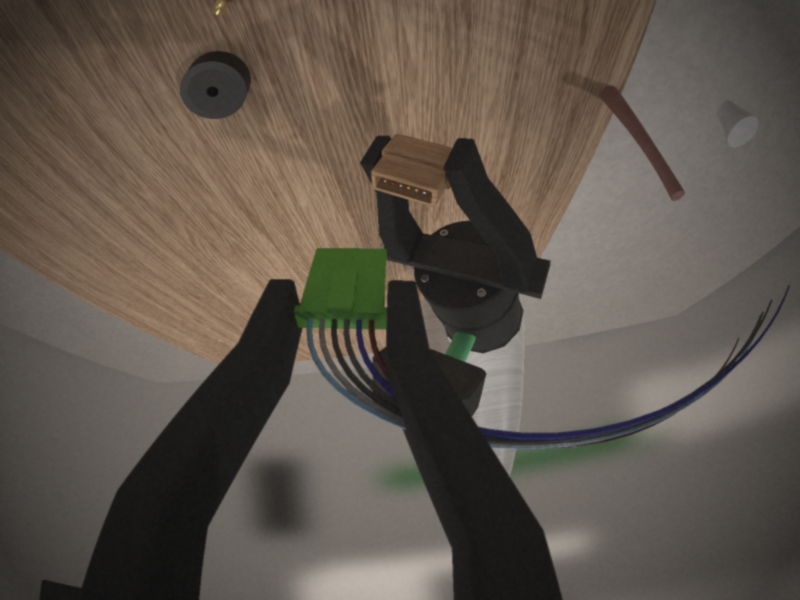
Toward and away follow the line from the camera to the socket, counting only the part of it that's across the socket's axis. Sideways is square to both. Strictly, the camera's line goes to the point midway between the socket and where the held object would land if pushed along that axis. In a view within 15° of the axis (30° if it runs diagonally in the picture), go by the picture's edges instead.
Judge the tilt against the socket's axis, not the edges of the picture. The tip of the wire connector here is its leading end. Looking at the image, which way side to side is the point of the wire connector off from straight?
Left
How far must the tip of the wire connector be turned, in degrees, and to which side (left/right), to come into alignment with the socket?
14 degrees, right
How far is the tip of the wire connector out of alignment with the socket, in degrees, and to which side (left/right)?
14 degrees, left
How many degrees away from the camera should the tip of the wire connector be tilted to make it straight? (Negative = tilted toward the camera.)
-27°
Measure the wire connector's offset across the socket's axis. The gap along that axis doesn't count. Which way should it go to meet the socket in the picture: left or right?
Right
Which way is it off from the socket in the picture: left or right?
Left
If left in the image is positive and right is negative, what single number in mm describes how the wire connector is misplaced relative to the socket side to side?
+2.8 mm
